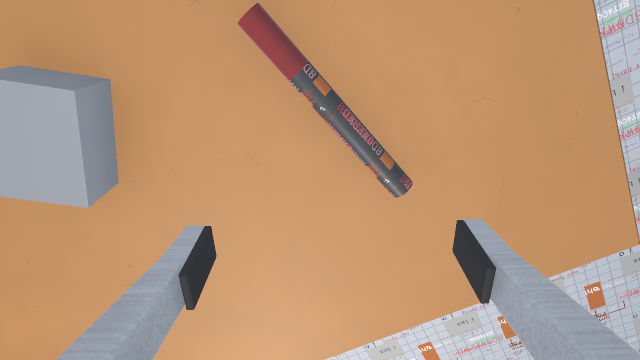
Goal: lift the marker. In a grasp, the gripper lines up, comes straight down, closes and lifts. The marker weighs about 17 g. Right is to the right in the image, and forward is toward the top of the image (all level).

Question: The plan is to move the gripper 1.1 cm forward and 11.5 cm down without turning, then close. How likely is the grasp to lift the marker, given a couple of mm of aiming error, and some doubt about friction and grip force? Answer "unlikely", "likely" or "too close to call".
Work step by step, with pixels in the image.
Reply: Open fingertips: (260, 120) and (394, 116)
Their height above the table: 0.4 cm
Way in: clear.
The fingers overlap it by 1.2 cm from their tips.
Width at the pads: 2.7 cm
Once gripped, the pads press on it head-on.
Weight: about 17 g
Center of mass: (332, 109), 0.8 cm horizontally from the middle of where it's gripped
The pads can hold that.
Answer: likely
